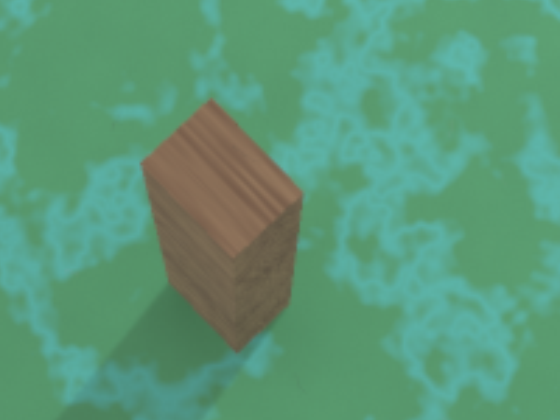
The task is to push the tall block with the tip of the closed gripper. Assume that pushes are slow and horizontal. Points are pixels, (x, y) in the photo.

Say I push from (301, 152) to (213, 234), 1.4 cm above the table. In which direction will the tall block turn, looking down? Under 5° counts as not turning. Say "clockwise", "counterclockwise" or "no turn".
counterclockwise
